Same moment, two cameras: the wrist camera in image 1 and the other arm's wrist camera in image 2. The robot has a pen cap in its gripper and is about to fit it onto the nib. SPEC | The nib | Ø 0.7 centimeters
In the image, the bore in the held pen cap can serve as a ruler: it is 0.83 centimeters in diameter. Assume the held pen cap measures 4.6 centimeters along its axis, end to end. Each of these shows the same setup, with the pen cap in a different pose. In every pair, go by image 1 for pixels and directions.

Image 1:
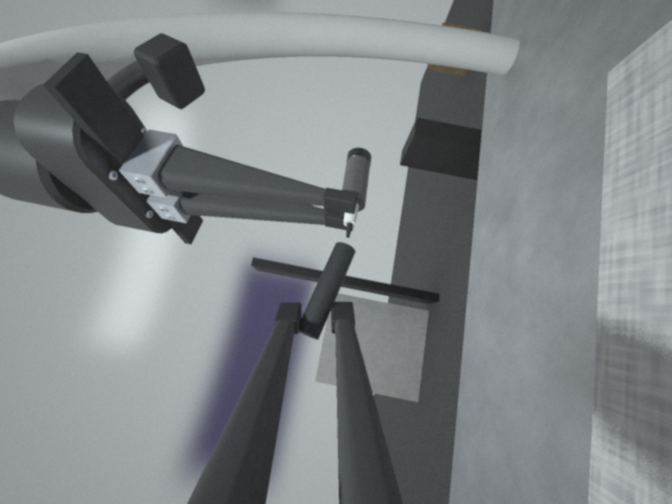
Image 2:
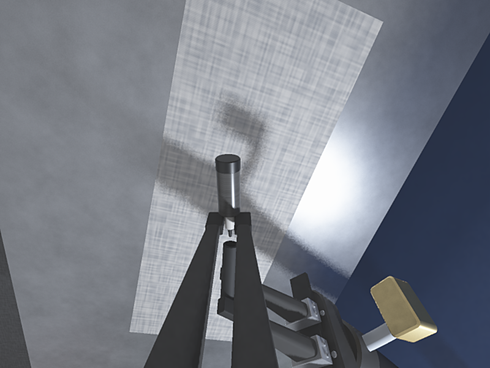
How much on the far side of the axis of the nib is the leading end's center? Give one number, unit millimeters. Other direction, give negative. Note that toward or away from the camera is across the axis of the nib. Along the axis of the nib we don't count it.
0
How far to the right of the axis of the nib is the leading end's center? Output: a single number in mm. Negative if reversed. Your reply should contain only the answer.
0
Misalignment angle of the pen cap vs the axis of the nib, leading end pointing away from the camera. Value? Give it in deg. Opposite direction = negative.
-5

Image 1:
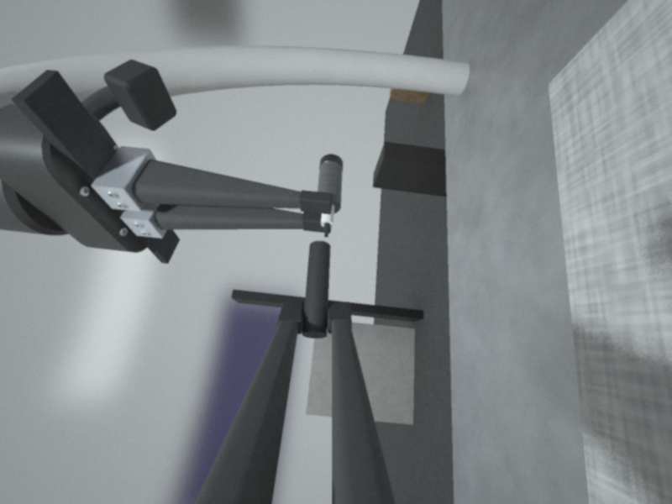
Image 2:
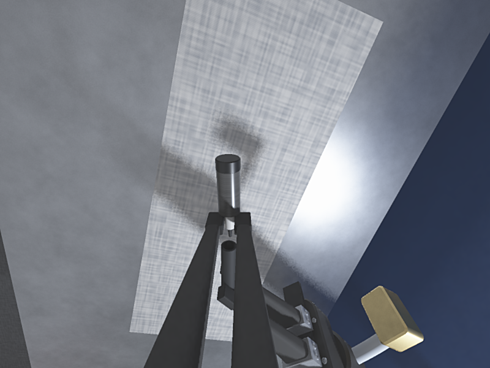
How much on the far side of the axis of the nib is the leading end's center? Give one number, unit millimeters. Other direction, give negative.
1
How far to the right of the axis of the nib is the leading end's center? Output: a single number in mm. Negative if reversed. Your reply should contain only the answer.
-3
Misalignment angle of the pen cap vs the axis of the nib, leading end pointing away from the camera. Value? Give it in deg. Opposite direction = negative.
-2

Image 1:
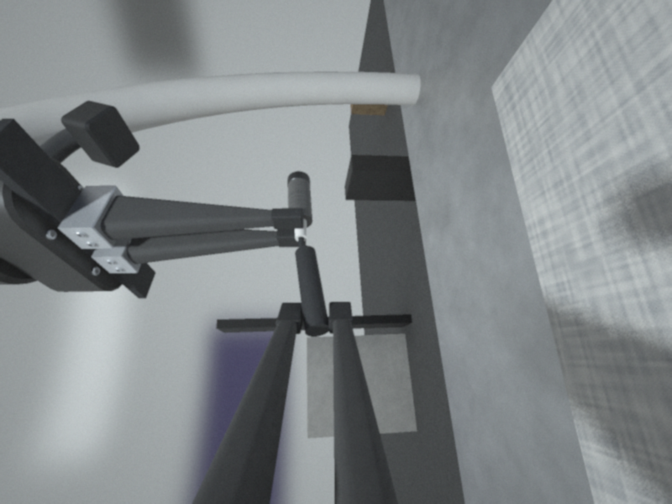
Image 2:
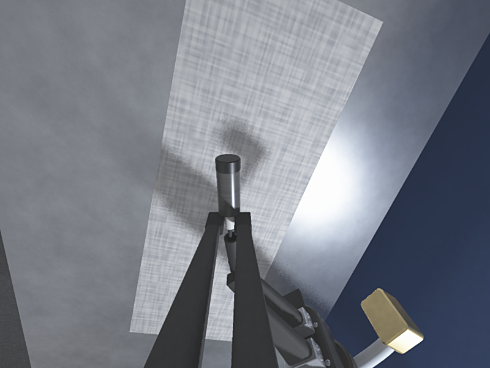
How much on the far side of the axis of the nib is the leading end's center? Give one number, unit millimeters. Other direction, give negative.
-1
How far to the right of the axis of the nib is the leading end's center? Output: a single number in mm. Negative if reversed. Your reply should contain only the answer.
2
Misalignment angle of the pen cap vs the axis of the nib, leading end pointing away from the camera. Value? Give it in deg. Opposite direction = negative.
6

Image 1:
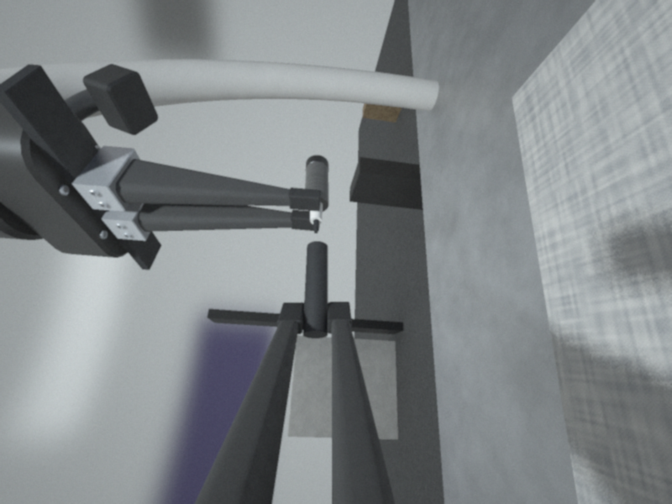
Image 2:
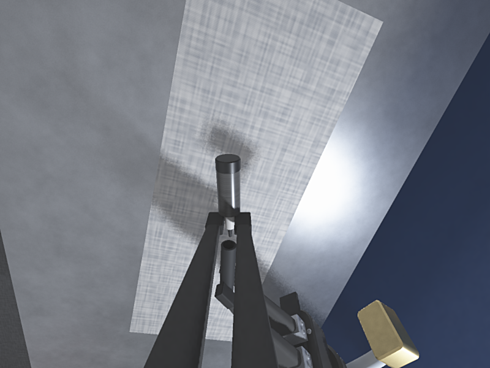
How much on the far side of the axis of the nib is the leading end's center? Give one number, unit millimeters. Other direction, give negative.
1
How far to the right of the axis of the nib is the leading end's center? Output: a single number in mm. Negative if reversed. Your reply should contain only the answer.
1
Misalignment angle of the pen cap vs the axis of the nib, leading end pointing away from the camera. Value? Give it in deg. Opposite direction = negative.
-4

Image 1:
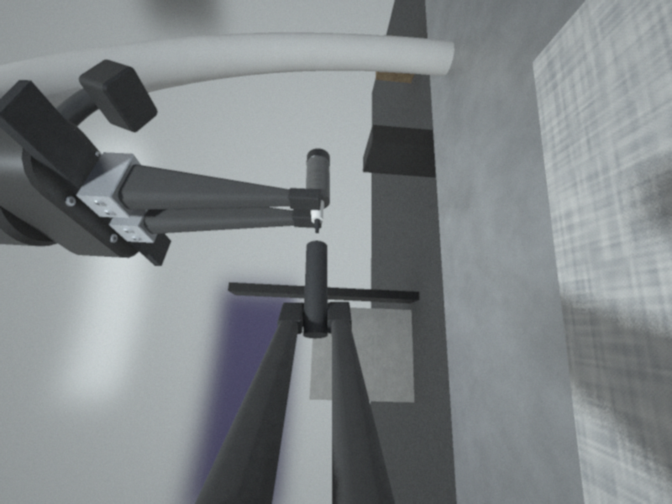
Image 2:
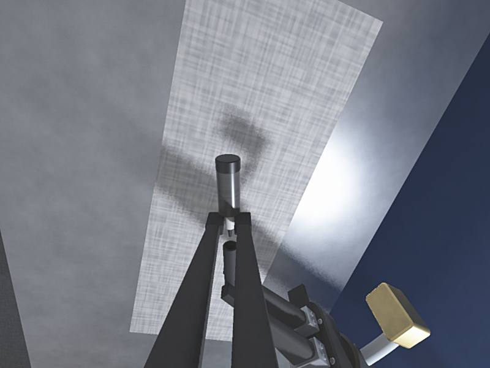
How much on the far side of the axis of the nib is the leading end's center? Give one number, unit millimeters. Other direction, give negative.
0
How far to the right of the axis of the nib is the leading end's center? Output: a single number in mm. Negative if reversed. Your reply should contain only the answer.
0
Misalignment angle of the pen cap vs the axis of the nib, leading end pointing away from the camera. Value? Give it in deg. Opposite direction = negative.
0
